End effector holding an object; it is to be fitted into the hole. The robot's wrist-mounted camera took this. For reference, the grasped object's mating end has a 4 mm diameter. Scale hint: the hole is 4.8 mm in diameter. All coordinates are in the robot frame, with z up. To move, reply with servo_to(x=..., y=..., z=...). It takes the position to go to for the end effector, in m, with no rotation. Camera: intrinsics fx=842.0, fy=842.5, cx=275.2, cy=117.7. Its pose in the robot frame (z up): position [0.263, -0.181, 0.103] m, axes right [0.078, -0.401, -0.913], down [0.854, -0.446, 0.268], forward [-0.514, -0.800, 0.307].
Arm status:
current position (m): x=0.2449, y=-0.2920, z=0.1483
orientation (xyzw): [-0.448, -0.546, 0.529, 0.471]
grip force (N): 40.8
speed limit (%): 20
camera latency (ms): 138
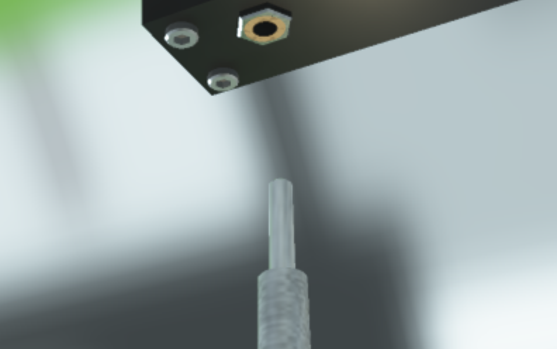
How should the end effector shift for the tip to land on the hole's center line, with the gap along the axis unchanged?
servo_to(x=0.2449, y=-0.2915, z=0.1484)

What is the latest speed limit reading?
20%

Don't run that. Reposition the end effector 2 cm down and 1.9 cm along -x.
servo_to(x=0.2259, y=-0.2920, z=0.1283)
